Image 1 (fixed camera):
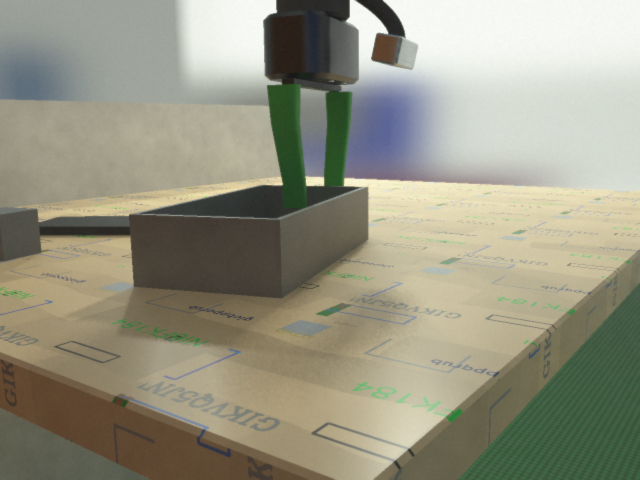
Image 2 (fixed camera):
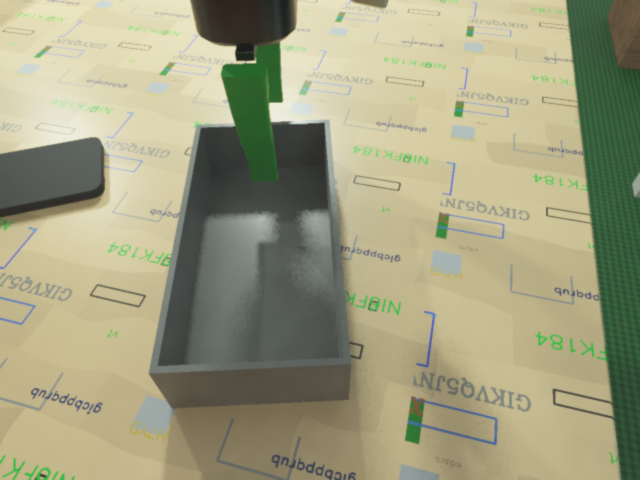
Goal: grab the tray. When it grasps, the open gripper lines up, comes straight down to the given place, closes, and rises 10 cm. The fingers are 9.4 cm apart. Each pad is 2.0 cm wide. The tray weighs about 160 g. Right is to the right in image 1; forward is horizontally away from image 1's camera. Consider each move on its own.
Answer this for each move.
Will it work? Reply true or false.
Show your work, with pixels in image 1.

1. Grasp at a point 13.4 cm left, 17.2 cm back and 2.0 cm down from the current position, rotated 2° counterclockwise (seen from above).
Open fingertips: [69, 278] and [156, 249]
Their height above the table: 1.5 cm
Way in: clear.
Between the pads: nothing. They close 0.5 cm to the side of it.
Answer: false

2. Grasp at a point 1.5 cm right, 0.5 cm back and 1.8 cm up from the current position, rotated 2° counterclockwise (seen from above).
Open fingertips: [314, 187] and [346, 178]
Their height above the table: 5.2 cm
Way in: clear.
Between the pads: nothing. They close 0.3 cm short of it.
Answer: false
